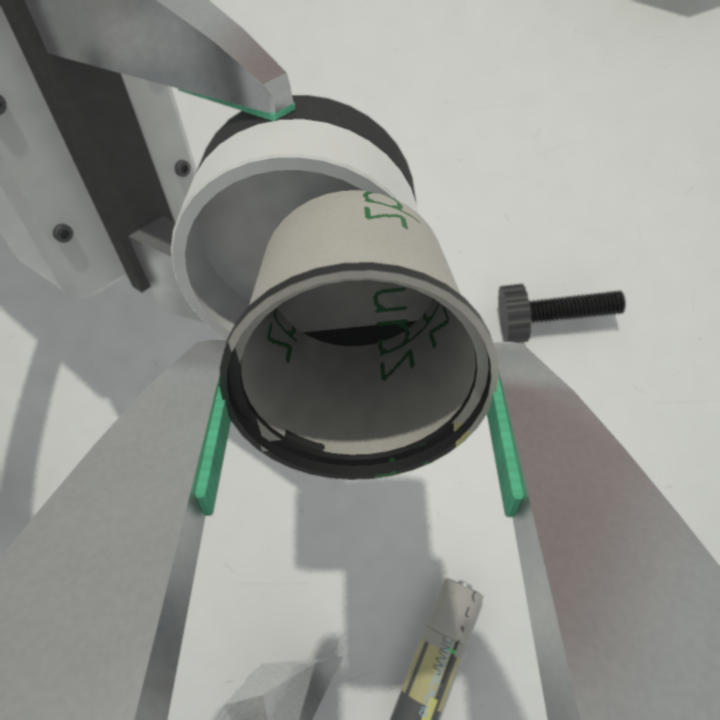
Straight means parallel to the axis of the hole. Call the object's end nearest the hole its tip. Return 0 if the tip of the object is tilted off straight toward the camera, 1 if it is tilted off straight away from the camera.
1

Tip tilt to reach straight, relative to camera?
5.7° toward the camera.

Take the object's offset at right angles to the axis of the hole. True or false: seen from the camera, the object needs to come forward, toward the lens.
False

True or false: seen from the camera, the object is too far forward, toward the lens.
True

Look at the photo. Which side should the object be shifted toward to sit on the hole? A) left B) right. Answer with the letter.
A
